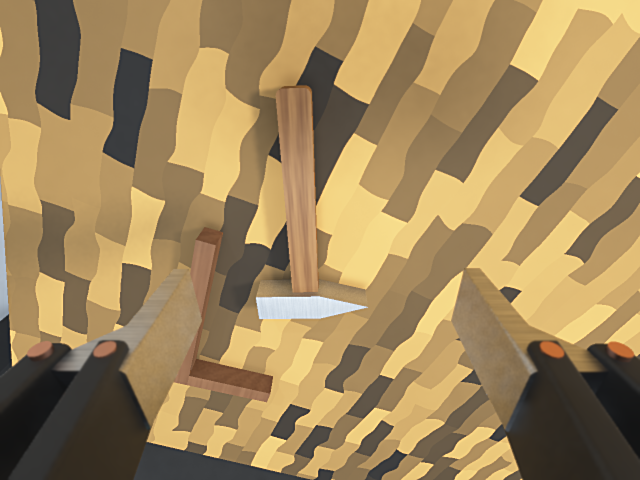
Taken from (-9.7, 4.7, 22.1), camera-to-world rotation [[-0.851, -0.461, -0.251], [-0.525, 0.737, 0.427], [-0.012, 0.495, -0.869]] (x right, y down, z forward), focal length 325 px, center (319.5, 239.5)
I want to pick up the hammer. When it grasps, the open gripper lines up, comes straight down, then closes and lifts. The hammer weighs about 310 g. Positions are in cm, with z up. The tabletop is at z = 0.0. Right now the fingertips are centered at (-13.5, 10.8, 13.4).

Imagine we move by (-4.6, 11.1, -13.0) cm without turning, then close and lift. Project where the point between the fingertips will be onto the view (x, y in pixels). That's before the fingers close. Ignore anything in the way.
(302, 306)

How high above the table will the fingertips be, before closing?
0.4 cm

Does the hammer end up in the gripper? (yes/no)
no

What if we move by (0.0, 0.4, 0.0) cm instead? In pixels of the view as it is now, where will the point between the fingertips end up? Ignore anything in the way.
(319, 304)

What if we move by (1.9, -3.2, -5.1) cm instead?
(328, 150)

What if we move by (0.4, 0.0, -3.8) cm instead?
(317, 236)

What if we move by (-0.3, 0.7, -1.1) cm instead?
(322, 293)
